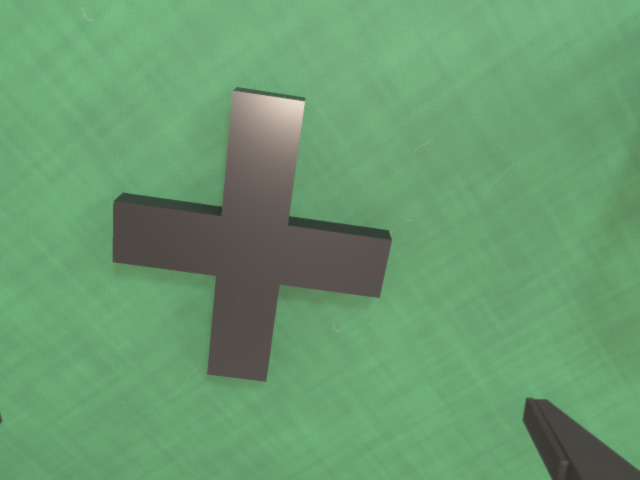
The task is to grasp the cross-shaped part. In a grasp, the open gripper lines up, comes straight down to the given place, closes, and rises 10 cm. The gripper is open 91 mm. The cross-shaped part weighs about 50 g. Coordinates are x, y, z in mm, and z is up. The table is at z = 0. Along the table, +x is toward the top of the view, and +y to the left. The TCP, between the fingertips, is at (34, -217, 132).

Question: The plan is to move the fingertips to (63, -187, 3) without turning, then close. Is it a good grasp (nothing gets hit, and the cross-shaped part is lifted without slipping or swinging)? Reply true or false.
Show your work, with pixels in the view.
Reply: Open fingertips: (88, 115) and (335, 115)
Their height above the table: 3 mm
Way in: clear.
The fingers overlap it by 8 mm from their tips.
Width at the pads: 25 mm
Once gripped, the pads press on it about 5° from head-on.
Weight: about 50 g
Center of mass: (252, 245), 52 mm horizontally from the middle of where it's gripped
The pads can hold that.
Answer: true
